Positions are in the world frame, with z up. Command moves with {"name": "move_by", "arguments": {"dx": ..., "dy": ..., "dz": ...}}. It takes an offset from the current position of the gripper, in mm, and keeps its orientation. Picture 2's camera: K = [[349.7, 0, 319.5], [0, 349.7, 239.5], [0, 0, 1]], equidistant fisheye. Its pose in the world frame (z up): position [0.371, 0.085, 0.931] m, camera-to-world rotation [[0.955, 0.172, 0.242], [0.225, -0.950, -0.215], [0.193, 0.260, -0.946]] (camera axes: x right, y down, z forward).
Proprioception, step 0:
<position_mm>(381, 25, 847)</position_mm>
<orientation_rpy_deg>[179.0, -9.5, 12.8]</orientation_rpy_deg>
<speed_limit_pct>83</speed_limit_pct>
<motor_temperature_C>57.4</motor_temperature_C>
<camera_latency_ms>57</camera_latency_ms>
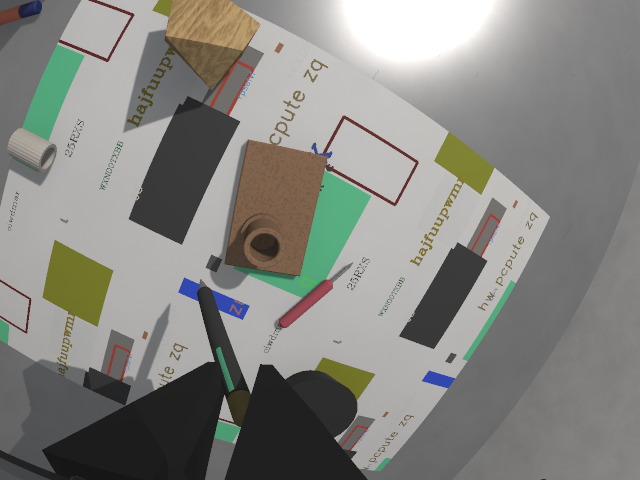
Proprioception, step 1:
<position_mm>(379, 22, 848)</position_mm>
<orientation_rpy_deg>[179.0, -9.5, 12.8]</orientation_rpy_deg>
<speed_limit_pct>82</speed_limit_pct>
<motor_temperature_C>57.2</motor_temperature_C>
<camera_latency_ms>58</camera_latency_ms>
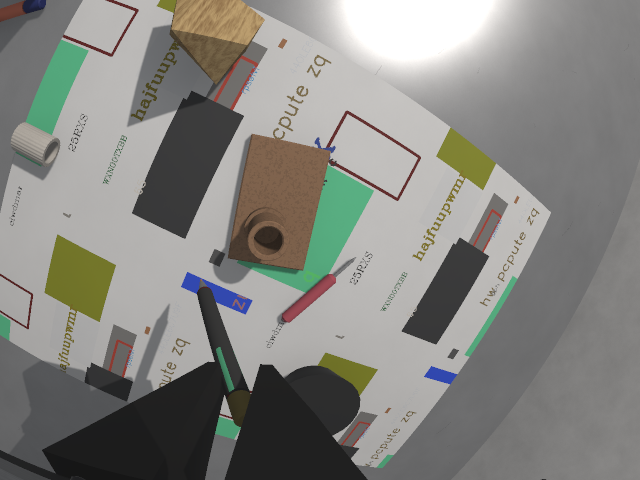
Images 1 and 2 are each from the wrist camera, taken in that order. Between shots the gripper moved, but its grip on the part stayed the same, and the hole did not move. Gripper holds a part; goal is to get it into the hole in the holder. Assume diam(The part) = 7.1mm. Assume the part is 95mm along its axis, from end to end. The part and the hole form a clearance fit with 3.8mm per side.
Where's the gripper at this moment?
(379, 22, 848)

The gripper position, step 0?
(381, 25, 847)
